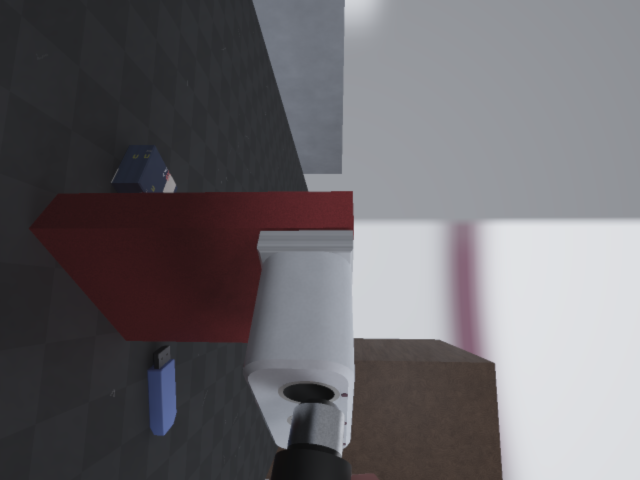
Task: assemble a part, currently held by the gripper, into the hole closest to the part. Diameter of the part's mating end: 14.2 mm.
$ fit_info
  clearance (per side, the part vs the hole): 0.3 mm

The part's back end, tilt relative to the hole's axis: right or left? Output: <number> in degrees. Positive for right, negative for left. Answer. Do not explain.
-5
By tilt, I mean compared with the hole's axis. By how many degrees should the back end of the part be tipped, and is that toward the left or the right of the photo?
5°, toward the right.
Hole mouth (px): (308, 393)
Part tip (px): (319, 406)
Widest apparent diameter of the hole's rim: 52 px
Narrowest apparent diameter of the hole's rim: 20 px
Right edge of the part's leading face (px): (337, 408)
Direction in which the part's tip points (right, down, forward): [0.13, -0.68, 0.72]
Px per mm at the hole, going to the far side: 1.3
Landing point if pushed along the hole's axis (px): (320, 393)
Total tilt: 6°
